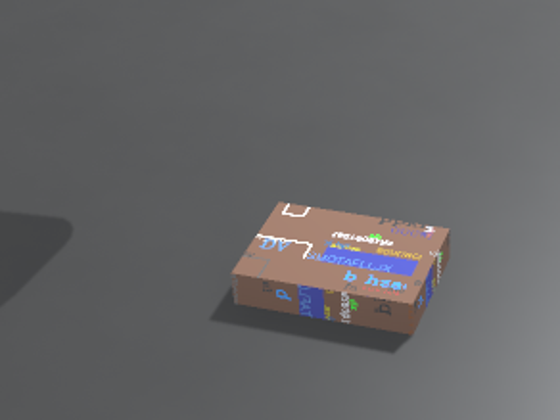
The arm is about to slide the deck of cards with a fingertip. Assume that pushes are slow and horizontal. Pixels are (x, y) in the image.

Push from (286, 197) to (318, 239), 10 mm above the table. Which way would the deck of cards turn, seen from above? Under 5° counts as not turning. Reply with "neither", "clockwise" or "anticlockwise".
anticlockwise
